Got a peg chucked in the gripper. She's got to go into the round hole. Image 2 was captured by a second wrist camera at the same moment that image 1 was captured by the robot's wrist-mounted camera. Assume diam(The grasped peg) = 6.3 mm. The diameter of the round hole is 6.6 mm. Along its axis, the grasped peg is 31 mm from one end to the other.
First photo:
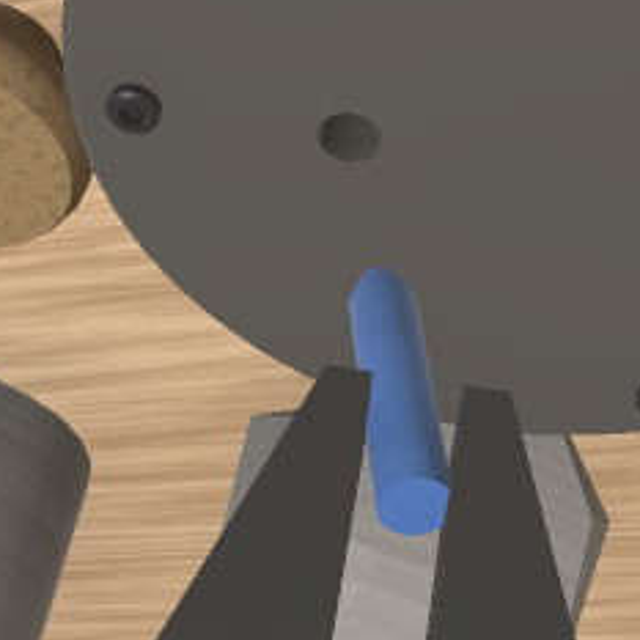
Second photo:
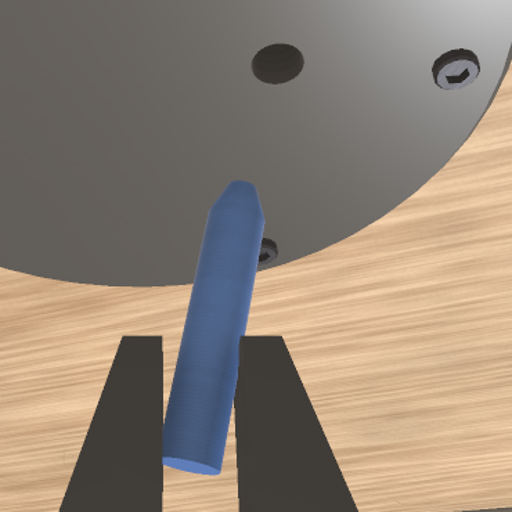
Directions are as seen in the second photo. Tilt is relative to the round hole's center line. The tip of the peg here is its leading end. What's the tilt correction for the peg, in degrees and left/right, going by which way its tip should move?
14° left
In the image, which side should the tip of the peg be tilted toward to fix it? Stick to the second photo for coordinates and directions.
Left
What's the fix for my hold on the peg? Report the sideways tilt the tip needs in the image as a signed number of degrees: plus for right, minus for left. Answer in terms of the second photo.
-14°
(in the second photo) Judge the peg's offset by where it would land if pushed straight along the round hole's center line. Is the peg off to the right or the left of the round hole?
It's off to the left.
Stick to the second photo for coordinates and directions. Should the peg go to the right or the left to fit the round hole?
It should go to the right.
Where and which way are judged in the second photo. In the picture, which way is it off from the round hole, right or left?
left
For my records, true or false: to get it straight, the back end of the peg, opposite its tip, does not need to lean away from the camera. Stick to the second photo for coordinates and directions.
True
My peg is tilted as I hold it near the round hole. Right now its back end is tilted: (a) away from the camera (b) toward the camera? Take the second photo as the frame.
a
